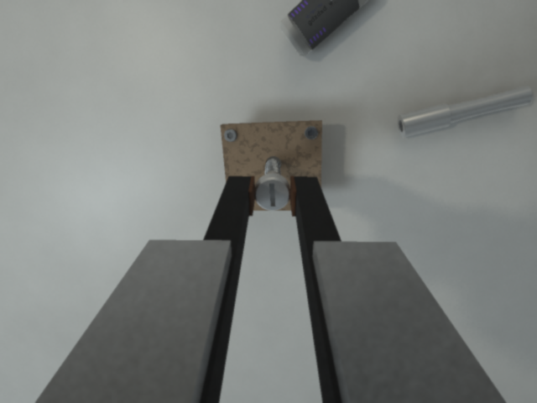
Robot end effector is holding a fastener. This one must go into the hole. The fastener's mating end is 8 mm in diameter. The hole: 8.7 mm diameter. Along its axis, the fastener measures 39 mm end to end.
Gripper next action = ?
Tilt the fastener's tail end 6° to the left and 4° toward the top of the picture, pivoting on its tip. Then slide it straight in.
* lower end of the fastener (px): (272, 165)
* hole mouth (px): (273, 164)
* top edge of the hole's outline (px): (273, 156)
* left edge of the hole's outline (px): (265, 163)
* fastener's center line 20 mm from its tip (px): (272, 179)
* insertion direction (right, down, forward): [0.12, -0.34, 0.93]
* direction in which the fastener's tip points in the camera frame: [0.01, -0.42, 0.91]
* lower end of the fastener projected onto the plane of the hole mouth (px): (273, 164)
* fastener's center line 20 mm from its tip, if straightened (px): (268, 175)
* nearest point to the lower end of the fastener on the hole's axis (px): (272, 165)
